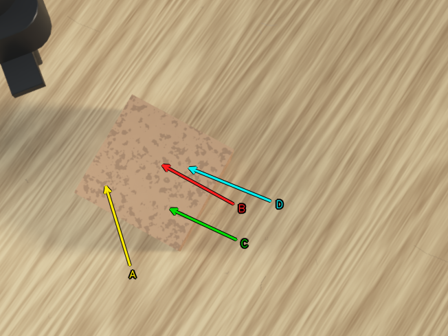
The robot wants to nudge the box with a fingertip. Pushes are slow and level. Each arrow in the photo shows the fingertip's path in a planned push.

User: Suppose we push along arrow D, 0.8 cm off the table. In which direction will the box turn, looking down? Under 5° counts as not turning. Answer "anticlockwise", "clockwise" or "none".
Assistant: anticlockwise
